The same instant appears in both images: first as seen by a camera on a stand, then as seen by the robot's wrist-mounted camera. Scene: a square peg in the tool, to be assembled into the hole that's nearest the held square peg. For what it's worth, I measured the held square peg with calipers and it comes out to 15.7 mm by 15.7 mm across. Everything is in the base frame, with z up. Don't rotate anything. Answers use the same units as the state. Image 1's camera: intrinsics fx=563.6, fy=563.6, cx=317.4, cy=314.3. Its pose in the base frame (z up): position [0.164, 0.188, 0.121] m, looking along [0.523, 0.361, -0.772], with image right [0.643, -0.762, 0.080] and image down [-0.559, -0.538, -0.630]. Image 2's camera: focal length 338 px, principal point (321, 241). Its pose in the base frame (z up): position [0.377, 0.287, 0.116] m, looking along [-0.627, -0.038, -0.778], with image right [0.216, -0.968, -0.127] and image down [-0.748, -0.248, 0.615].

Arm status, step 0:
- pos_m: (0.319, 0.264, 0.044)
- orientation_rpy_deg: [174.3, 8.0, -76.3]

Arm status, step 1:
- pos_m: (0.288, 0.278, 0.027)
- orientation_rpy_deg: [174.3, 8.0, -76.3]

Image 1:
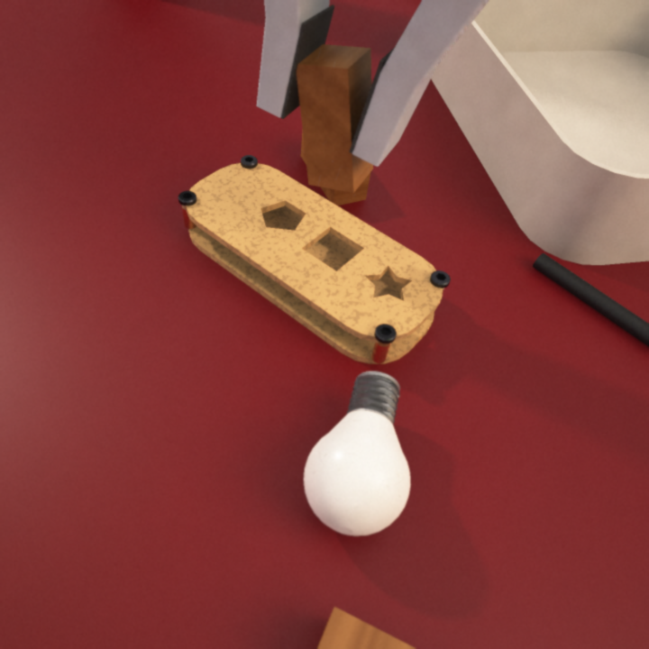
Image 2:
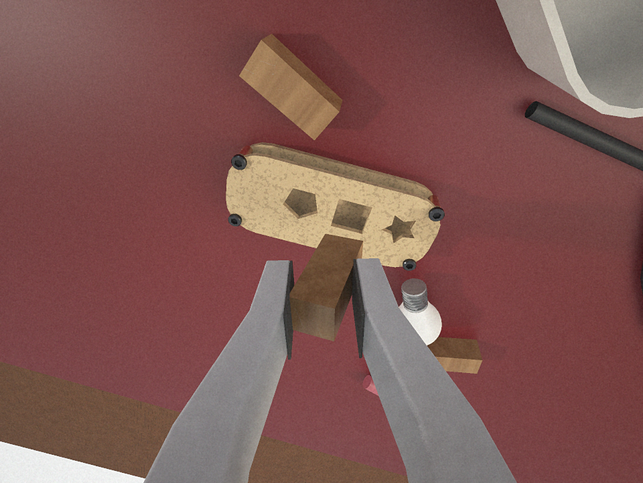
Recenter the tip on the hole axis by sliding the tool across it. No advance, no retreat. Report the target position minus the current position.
(-0.002, -0.002, 0.000)
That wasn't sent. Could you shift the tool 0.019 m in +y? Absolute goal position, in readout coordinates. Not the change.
(0.288, 0.297, 0.027)
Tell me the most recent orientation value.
[174.3, 8.0, -76.3]
